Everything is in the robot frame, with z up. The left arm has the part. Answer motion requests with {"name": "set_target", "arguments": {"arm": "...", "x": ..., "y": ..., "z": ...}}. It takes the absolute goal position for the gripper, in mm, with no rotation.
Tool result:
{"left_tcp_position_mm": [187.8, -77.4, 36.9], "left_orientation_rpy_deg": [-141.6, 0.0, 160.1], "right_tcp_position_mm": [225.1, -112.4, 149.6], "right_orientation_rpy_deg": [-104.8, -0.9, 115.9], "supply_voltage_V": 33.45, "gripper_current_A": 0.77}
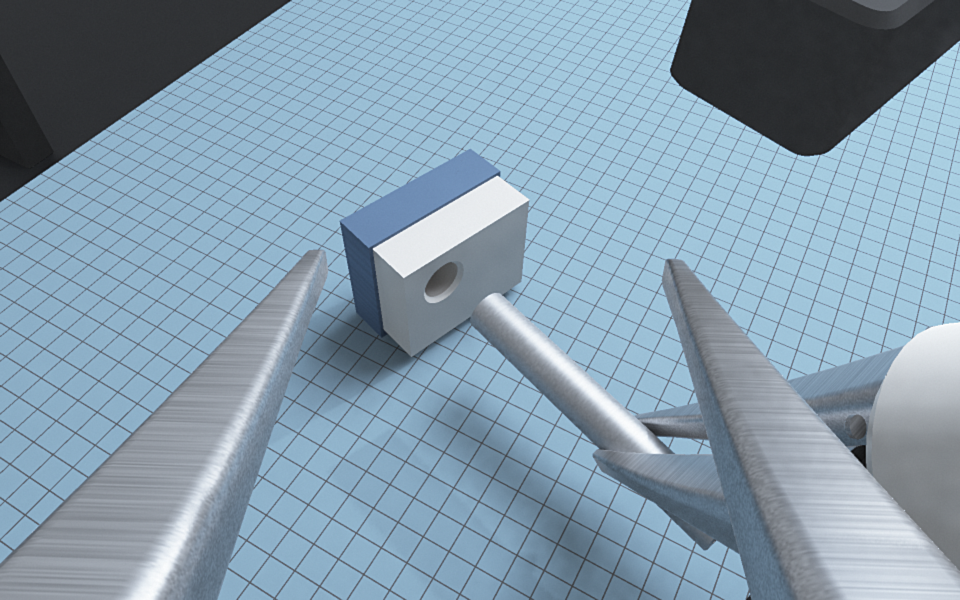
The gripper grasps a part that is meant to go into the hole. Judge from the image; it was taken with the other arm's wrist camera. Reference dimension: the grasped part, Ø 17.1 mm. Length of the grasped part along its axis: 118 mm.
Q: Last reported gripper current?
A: 0.77 A

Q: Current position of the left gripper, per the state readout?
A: [187.8, -77.4, 36.9]
